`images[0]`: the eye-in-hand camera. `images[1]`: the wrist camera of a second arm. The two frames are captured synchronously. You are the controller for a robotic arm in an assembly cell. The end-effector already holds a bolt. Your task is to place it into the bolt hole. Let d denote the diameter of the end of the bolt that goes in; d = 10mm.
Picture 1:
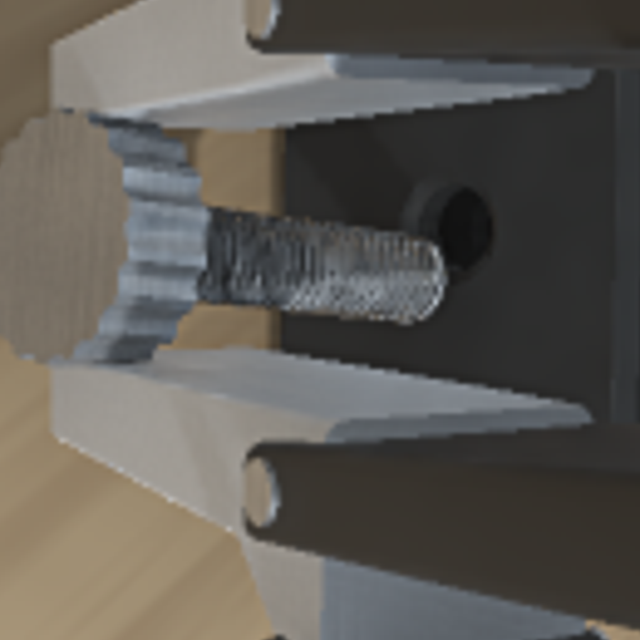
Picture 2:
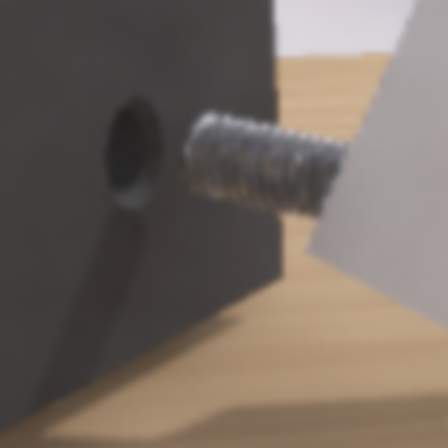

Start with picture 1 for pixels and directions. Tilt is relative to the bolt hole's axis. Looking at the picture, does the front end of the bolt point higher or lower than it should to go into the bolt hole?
lower
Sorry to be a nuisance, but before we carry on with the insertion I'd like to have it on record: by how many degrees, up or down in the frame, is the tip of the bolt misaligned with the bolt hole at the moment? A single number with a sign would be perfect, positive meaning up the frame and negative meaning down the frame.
-4°
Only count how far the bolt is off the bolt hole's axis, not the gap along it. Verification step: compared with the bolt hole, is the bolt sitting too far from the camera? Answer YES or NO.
YES
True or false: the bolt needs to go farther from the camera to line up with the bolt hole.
False
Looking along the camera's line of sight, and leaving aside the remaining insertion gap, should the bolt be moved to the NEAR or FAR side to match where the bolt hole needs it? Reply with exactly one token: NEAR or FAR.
NEAR
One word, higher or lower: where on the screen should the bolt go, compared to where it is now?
higher
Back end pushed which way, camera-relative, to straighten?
Toward the camera.
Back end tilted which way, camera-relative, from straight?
Away from the camera.
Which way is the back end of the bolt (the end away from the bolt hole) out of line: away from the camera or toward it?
Away from the camera
